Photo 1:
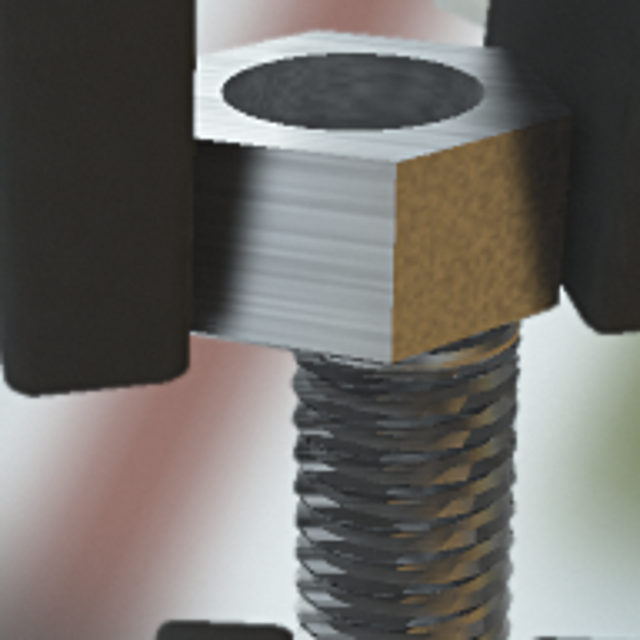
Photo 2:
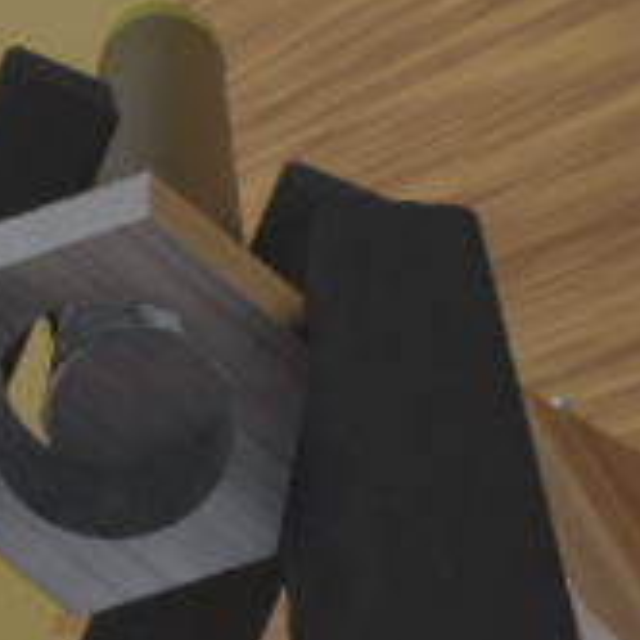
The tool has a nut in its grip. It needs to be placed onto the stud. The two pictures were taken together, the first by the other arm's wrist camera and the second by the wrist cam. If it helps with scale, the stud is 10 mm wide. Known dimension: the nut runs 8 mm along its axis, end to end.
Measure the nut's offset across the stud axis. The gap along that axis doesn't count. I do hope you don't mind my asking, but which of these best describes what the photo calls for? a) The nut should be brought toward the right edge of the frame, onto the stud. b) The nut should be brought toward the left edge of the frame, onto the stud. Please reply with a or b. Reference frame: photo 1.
a

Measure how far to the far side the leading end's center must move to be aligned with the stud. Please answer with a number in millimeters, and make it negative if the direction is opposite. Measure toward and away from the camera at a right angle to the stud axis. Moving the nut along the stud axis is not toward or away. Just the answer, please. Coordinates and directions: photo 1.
-3

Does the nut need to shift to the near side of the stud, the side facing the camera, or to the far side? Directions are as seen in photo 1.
near

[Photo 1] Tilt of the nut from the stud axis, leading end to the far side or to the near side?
Far side

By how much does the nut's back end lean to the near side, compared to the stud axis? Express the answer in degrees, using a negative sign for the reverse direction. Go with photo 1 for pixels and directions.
+2
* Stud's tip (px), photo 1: (406, 313)
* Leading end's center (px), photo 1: (349, 281)
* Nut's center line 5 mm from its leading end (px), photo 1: (351, 171)
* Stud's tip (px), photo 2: (142, 426)
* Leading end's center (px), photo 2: (115, 358)
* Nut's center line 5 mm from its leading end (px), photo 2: (112, 394)
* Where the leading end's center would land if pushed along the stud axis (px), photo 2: (115, 355)
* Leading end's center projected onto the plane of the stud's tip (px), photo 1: (349, 290)

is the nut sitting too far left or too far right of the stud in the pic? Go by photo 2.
too far left
